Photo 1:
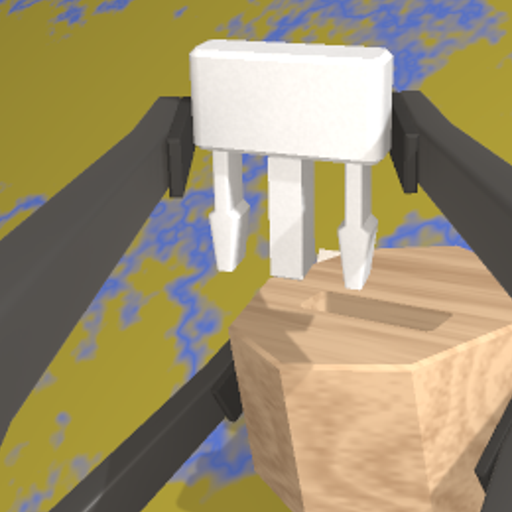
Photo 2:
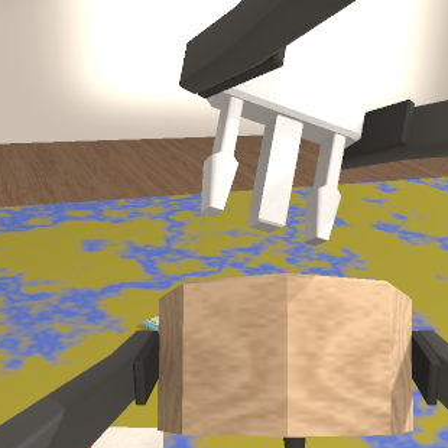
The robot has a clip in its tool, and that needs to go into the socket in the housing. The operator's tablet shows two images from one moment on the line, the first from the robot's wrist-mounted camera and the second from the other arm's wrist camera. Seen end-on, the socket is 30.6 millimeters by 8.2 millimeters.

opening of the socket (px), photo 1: (372, 309)
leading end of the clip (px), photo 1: (293, 270)
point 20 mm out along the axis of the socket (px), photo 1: (356, 208)
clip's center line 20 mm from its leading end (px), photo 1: (291, 166)
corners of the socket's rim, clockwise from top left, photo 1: (296, 306), (322, 290), (455, 313), (430, 332)
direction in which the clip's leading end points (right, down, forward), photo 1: [0.03, 0.95, 0.30]
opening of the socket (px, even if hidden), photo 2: (294, 292)
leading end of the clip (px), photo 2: (265, 227)
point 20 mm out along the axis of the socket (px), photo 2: (294, 206)
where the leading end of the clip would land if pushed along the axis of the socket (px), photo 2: (265, 283)
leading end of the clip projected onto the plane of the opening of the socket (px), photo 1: (303, 332)
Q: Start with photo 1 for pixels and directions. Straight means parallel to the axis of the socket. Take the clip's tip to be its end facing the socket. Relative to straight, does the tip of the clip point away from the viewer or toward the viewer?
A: away
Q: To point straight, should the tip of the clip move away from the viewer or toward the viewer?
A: toward
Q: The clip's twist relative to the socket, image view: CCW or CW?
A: CCW
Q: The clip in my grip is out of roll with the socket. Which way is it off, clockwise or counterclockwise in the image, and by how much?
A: Counterclockwise, by 22°.
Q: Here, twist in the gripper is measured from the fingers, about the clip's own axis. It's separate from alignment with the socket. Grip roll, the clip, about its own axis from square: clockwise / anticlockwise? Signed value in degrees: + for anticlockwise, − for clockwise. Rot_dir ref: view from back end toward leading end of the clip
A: -19
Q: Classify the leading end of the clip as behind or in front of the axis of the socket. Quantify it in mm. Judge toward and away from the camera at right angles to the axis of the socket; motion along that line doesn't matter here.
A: 5.2 mm in front
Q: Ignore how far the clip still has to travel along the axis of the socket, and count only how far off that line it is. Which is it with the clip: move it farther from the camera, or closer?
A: Move it farther from the camera, 5.2 mm.
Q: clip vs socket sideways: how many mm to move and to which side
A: 13.2 mm, right
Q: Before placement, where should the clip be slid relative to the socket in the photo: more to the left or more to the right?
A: It should be slid more to the right.
